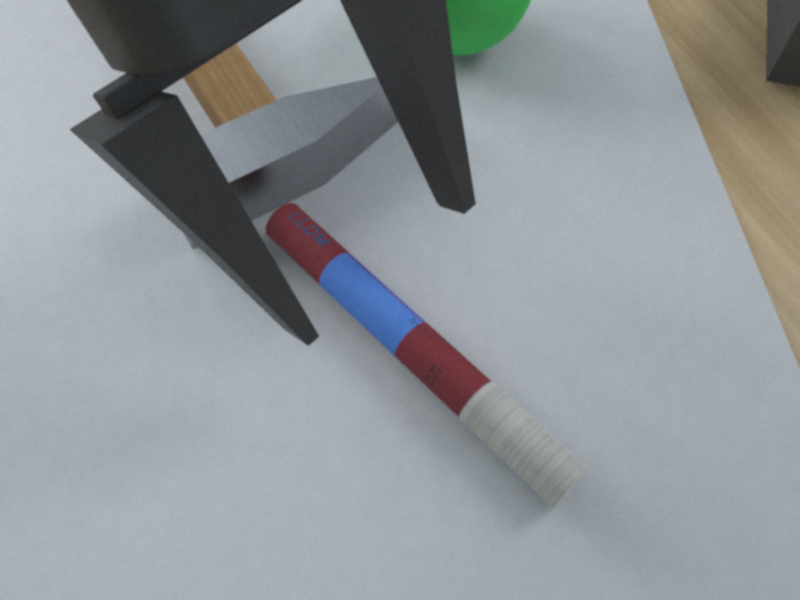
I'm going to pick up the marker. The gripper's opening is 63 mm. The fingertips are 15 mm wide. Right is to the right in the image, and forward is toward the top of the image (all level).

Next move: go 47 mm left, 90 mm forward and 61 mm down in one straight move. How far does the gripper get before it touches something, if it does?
About 50 mm
